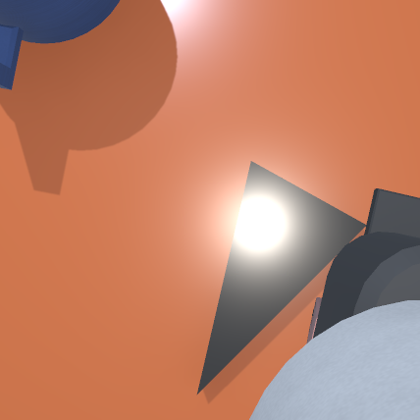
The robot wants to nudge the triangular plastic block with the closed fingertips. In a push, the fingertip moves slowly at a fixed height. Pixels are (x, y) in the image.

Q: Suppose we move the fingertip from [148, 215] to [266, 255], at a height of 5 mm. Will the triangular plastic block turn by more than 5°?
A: No.
